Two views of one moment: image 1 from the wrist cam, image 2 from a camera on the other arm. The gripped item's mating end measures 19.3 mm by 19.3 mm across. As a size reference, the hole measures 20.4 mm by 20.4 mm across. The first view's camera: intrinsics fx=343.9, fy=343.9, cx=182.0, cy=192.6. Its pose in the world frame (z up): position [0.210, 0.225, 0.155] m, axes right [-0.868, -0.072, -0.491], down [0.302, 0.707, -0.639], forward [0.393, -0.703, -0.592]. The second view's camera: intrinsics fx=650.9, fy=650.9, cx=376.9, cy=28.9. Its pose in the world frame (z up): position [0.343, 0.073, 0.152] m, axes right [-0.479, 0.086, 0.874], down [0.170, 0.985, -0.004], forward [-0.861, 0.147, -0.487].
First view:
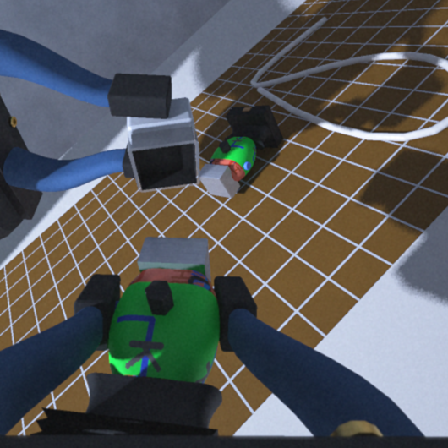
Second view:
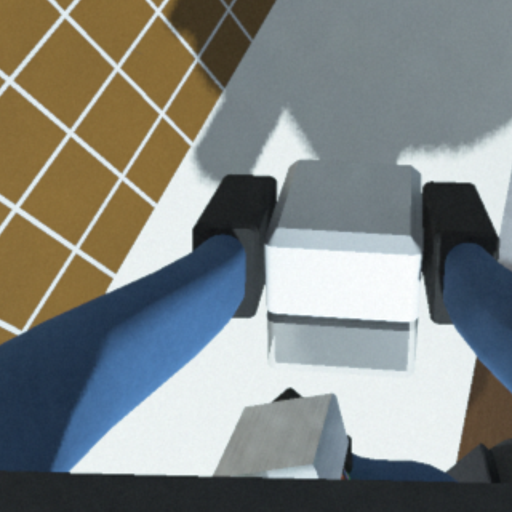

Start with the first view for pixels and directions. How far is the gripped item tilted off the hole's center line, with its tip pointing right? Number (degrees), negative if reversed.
+14.2

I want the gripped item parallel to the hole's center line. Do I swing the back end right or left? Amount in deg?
14.2° right

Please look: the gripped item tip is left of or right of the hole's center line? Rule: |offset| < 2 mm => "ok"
ok

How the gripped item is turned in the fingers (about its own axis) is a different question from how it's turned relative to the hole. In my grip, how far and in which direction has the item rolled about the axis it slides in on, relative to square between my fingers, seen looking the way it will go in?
7.8° counterclockwise

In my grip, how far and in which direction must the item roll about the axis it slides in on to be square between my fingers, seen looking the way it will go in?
7.8° clockwise

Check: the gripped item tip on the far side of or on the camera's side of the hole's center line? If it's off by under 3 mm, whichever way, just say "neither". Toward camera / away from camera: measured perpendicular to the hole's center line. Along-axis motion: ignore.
Far side

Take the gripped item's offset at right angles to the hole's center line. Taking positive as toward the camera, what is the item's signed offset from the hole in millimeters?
-12.7 mm

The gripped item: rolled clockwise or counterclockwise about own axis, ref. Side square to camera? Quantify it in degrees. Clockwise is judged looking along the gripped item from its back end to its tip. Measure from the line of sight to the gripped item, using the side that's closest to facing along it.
14.0° counterclockwise

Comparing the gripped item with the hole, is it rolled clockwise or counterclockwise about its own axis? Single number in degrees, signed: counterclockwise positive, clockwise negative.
+2.2

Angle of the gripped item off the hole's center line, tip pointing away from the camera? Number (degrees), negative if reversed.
+16.6

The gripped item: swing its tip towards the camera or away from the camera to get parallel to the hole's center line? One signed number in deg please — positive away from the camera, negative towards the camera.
-16.6
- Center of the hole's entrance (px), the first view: (166, 168)
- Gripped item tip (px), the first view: (179, 258)
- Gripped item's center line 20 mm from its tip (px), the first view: (168, 312)
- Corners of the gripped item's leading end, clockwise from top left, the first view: (147, 236), (206, 238), (209, 278), (156, 276)
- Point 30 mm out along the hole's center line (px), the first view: (176, 244)
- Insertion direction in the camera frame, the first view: [-0.12, -0.78, 0.61]
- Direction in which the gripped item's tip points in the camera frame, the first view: [0.14, -0.59, 0.80]
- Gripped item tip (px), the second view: (275, 432)
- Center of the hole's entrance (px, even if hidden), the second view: (347, 317)
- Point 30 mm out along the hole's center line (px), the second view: (344, 447)
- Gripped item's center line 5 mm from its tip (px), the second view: (282, 458)
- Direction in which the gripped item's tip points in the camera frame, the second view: [-0.24, -0.97, -0.07]
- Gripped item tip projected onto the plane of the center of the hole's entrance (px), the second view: (272, 310)
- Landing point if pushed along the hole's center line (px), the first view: (171, 190)

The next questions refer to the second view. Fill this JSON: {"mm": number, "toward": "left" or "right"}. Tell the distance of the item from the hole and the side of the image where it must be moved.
{"mm": 12.5, "toward": "right"}
